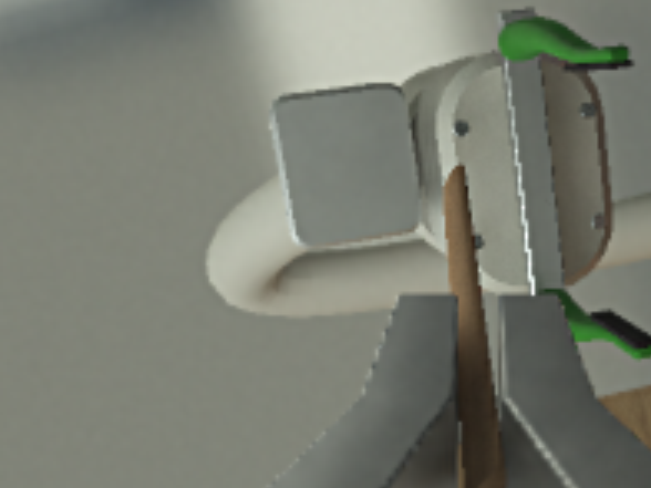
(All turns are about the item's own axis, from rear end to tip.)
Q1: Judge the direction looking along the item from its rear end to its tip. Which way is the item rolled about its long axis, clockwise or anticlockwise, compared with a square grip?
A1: clockwise
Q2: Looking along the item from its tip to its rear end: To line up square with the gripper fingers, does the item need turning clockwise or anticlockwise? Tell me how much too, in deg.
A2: 24° clockwise
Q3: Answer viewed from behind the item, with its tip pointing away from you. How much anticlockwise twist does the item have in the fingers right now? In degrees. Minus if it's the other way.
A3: -24
